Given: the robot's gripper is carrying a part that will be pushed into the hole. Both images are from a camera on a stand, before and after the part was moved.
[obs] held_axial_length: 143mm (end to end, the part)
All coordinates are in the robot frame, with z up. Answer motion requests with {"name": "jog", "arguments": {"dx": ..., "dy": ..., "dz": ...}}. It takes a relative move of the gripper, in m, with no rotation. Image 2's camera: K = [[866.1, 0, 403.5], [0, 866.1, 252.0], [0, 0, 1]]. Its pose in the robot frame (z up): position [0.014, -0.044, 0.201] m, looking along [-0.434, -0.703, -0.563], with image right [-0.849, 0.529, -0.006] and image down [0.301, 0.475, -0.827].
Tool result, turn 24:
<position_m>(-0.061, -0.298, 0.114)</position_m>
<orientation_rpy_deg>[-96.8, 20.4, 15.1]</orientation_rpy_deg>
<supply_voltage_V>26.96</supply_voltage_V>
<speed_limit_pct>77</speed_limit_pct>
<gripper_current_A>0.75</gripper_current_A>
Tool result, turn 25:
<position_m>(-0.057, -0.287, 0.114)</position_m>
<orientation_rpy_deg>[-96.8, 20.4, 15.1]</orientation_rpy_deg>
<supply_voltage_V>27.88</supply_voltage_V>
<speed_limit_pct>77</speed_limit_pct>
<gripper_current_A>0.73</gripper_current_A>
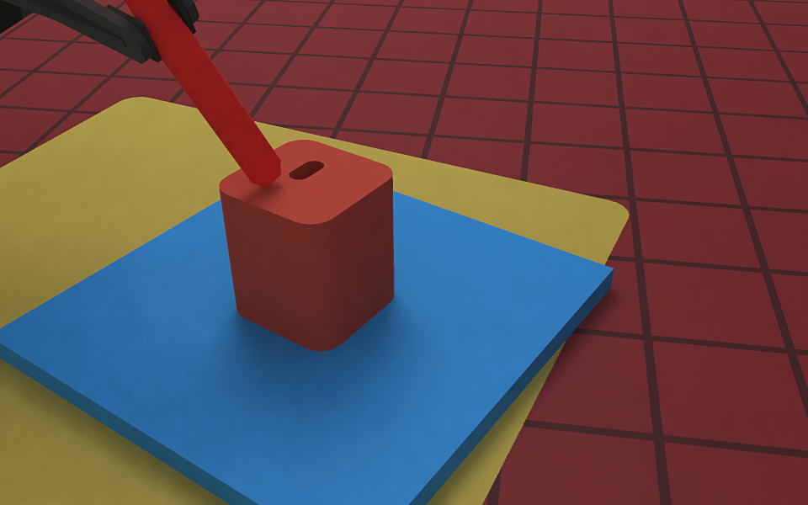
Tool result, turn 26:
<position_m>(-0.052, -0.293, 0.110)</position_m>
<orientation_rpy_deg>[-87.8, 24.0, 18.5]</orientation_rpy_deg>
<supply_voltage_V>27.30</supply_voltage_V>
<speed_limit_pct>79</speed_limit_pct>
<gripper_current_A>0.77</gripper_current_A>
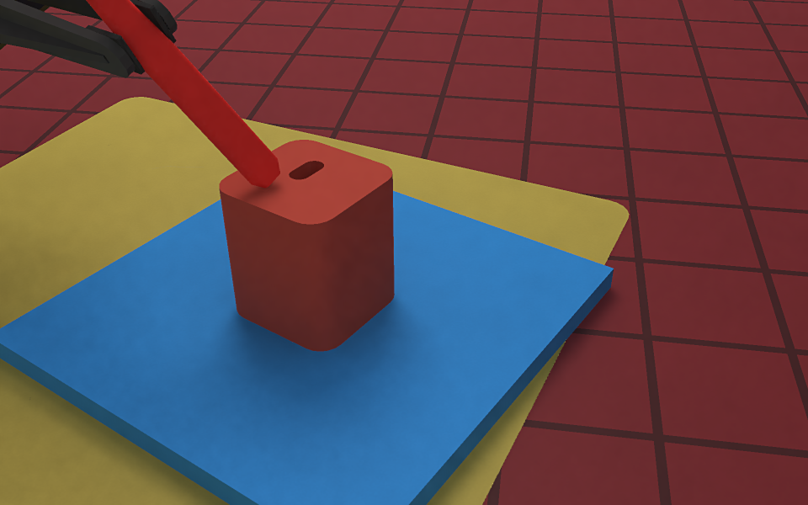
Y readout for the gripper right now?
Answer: -0.293
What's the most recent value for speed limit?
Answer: 79%
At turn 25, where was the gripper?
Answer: (-0.057, -0.287, 0.114)
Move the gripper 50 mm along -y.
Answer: {"name": "jog", "arguments": {"dx": 0.000, "dy": -0.050, "dz": 0.000}}
